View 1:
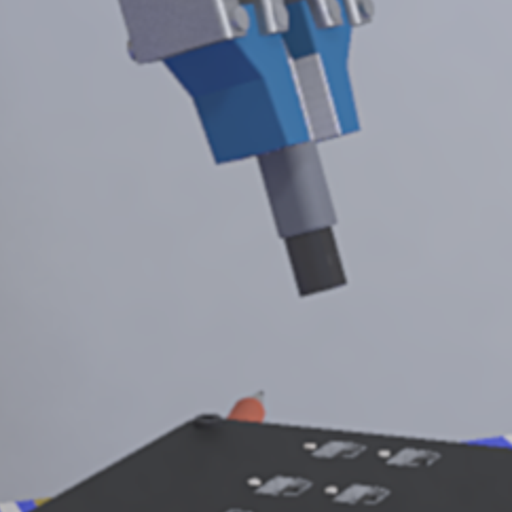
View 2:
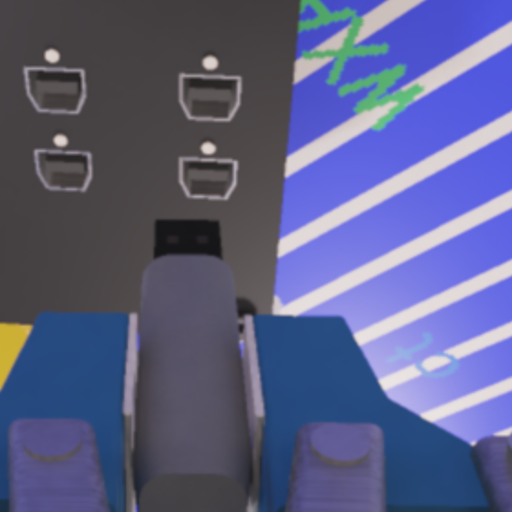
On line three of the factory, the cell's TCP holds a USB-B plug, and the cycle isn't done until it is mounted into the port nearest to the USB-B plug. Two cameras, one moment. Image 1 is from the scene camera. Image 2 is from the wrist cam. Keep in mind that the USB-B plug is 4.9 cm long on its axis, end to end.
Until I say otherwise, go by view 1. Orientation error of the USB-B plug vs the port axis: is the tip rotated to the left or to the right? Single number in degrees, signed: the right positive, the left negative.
13

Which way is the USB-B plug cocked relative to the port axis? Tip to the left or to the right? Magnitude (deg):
right, 13 degrees

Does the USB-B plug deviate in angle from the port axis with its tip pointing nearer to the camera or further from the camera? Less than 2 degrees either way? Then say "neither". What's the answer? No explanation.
nearer

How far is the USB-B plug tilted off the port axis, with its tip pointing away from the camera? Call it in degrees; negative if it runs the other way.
-13
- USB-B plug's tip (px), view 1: (325, 290)
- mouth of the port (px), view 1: (340, 450)
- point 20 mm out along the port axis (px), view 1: (337, 353)
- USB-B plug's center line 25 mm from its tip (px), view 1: (291, 167)
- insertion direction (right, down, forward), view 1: [-0.01, 0.97, 0.23]
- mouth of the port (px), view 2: (209, 98)
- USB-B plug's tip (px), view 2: (186, 244)
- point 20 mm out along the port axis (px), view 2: (199, 187)
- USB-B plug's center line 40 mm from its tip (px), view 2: (191, 444)
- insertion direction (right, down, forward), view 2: [0.11, -0.68, 0.72]
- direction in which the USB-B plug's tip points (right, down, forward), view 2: [0.03, -0.43, 0.90]
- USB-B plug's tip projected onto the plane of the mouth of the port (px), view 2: (204, 88)
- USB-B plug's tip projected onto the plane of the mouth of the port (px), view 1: (330, 450)

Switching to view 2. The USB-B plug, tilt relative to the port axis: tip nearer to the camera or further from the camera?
further

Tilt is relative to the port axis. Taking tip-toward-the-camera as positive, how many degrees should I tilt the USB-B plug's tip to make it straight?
18 degrees
